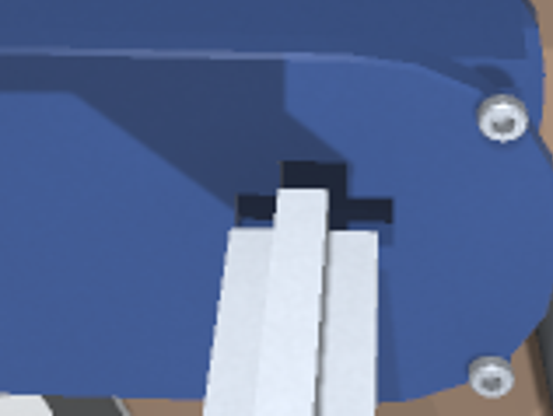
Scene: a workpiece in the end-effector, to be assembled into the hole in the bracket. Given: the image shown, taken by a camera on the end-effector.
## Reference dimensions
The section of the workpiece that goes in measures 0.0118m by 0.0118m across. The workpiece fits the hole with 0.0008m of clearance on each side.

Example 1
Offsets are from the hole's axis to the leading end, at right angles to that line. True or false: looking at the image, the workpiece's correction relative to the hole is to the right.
True
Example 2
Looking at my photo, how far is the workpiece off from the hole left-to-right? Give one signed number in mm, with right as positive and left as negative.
-0.6 mm
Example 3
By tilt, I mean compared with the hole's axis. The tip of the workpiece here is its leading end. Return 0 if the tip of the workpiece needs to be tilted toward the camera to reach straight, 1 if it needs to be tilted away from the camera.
0
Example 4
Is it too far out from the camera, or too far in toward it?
Too far in toward the camera, 3.1 mm.
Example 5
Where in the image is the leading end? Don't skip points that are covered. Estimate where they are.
(304, 250)
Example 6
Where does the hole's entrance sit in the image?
(314, 220)
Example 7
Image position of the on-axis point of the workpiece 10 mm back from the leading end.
(296, 350)
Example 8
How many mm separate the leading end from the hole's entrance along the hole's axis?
5.7 mm
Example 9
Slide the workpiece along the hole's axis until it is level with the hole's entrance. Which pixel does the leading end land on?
(308, 192)
